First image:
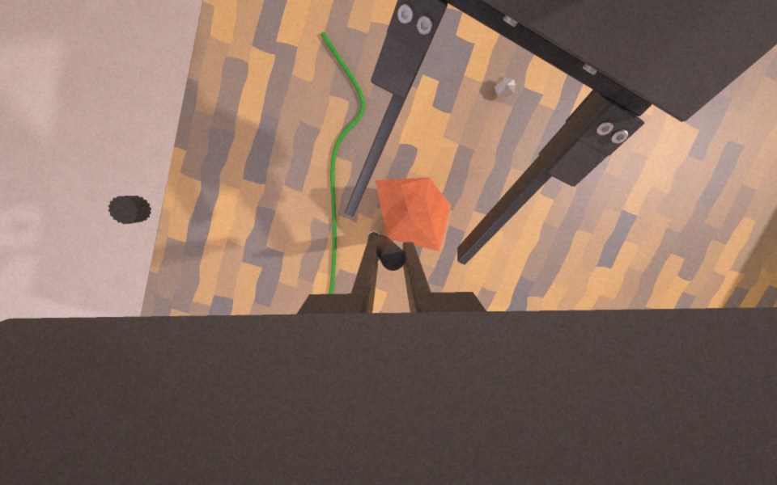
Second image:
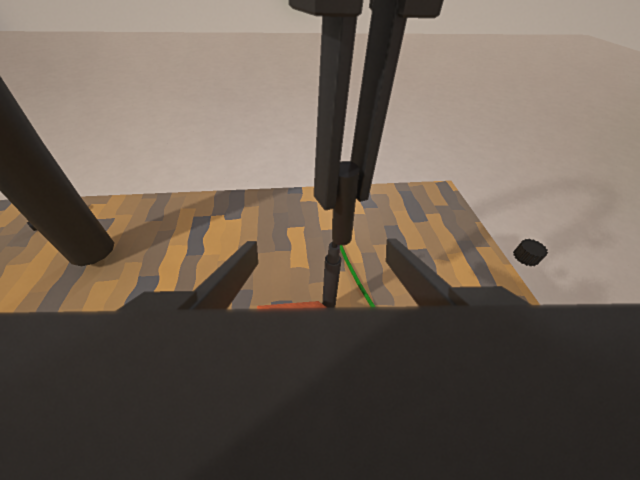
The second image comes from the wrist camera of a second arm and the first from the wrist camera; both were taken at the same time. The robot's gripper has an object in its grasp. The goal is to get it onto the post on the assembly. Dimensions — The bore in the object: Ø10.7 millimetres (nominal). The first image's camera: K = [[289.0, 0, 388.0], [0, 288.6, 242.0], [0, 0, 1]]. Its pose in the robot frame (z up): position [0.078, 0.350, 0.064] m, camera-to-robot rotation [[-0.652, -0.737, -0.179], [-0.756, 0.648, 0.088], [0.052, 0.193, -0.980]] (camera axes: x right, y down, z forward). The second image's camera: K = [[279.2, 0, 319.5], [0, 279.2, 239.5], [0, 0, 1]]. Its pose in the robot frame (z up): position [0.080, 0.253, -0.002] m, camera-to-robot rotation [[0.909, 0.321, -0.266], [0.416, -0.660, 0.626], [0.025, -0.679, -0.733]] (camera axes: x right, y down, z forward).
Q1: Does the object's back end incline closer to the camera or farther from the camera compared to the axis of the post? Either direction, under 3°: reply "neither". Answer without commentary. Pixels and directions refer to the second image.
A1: closer
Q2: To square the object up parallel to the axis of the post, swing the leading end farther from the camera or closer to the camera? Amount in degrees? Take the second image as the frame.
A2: closer, 5°
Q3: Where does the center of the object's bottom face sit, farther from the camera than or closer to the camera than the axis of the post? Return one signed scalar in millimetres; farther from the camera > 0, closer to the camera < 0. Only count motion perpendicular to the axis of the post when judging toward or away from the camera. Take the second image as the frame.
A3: -17.3
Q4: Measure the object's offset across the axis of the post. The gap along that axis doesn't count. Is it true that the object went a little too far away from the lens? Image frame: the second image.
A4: No
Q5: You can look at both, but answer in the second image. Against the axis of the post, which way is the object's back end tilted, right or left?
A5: left
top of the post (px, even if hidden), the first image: [374, 261]
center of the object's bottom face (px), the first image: [381, 243]
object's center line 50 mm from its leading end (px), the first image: [392, 257]
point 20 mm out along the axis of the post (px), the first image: [374, 268]
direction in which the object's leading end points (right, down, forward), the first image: [-0.13, -0.13, 0.98]
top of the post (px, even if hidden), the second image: [335, 236]
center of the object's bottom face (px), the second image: [341, 237]
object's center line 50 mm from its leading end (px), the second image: [345, 175]
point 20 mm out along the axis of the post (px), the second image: [337, 215]
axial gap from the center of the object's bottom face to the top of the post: 17.1 mm
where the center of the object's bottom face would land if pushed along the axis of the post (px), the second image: [339, 255]
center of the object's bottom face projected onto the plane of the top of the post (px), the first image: [380, 239]
